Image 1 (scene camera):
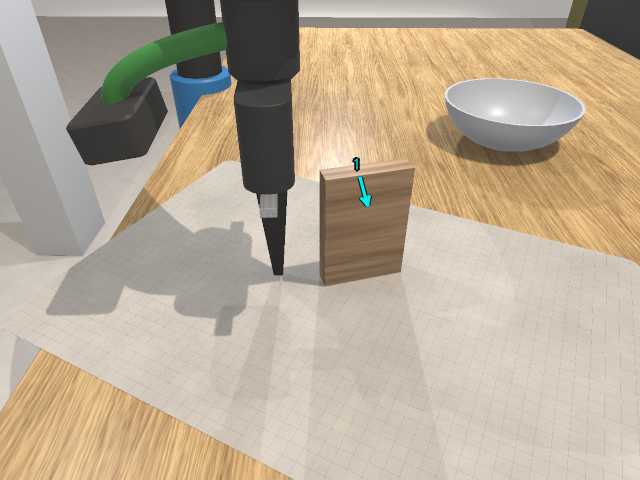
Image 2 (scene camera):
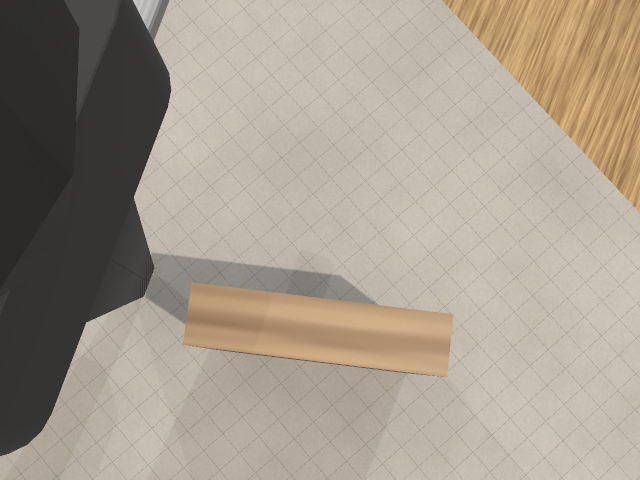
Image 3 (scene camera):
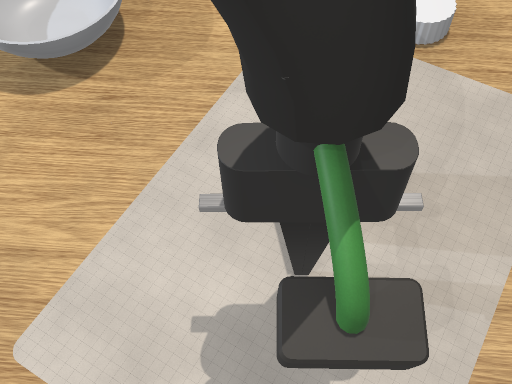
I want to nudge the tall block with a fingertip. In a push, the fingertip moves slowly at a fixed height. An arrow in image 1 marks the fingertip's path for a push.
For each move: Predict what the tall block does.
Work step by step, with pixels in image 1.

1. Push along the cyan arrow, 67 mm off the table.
Center of mass: [363, 225]
Path: [360, 177] to [367, 204]
The push is 67 mm up, and the edge of the base is 8 mm past the center of mass.
Tipping takes table friction over about 0.1, and most tables have more.
Answer: It starts to tip over.
